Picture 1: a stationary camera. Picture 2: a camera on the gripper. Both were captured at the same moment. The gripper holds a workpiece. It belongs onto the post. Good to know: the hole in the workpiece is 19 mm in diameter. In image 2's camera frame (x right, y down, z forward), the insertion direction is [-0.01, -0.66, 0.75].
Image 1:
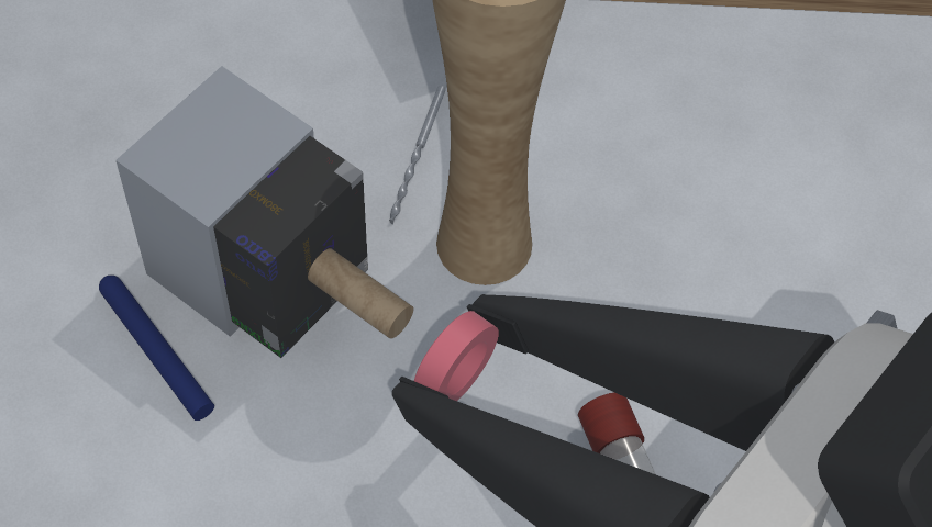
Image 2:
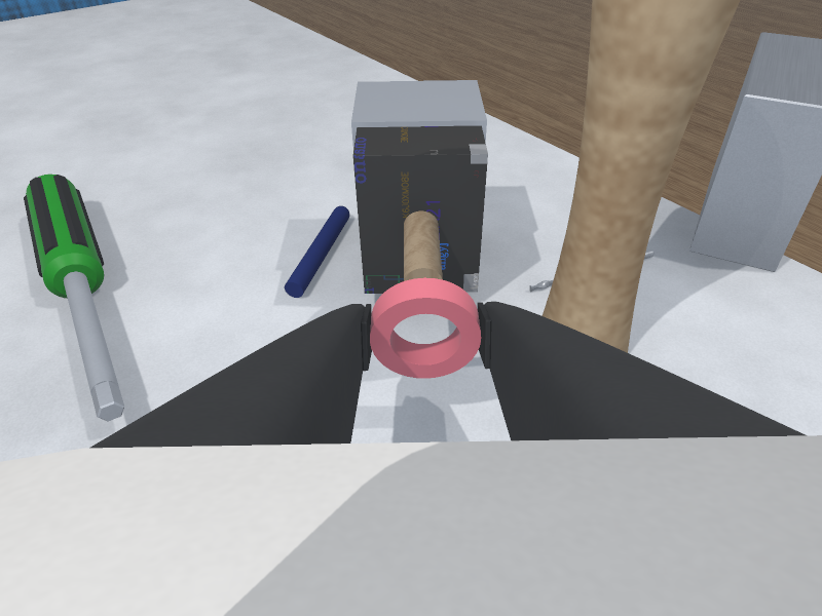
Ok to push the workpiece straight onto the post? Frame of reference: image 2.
Yes. It's lined up and straight, so push it straight on.
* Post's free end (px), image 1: (401, 322)
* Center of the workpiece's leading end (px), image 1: (444, 352)
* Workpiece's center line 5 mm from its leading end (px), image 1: (458, 362)
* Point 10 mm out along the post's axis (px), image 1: (427, 341)
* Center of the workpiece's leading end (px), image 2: (424, 319)
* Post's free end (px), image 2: (423, 283)
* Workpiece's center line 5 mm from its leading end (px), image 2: (425, 331)
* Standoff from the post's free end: 16.6 mm
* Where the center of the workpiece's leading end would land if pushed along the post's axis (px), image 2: (423, 282)
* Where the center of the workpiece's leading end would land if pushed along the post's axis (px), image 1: (401, 321)
